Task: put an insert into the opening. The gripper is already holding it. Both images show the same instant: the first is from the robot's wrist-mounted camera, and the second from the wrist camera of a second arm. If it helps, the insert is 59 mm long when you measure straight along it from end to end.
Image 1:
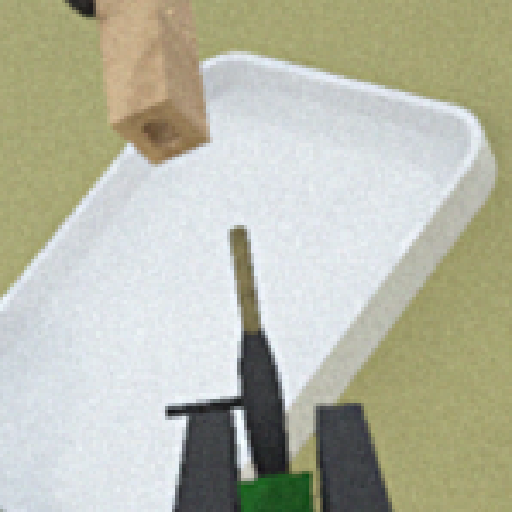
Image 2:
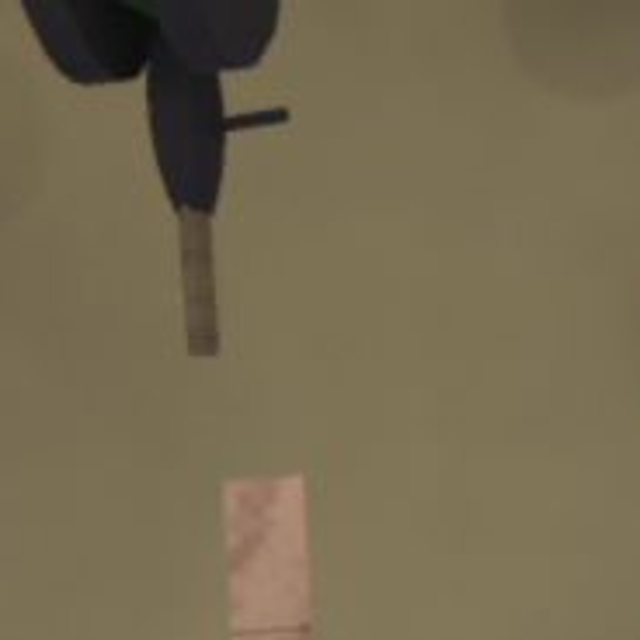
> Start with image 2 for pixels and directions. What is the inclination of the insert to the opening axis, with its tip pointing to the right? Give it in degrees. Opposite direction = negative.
+0.1
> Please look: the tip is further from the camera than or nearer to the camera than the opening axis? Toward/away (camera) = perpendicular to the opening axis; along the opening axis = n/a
Further
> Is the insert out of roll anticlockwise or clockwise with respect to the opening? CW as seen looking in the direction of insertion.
Clockwise
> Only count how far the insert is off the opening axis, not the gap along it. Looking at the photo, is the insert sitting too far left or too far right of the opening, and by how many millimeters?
Too far left, 4.6 mm
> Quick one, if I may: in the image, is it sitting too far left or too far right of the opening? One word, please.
left
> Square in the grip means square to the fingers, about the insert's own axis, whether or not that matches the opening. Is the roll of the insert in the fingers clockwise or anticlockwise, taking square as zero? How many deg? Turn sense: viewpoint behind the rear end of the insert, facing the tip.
Can't tell exactly from this view: probably between 25.0° clockwise and 5.0° anticlockwise. I'd look again from closer, or from another side.
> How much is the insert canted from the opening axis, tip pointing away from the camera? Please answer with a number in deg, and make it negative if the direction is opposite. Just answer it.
+0.4
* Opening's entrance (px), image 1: [161, 133]
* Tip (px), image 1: [238, 235]
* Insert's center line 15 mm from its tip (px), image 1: [256, 361]
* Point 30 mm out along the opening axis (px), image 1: [192, 385]
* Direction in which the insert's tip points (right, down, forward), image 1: [-0.14, -0.92, 0.37]
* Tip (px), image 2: [204, 354]
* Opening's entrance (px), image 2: [262, 479]
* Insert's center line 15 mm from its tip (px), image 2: [191, 182]
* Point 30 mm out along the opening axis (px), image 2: [240, 124]
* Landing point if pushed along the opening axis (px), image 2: [213, 483]
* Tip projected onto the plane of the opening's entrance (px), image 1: [225, 143]
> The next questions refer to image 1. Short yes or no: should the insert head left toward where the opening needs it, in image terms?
Yes
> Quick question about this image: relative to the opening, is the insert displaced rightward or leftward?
It's displaced rightward.
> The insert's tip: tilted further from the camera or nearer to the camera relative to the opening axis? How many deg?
0.4° further
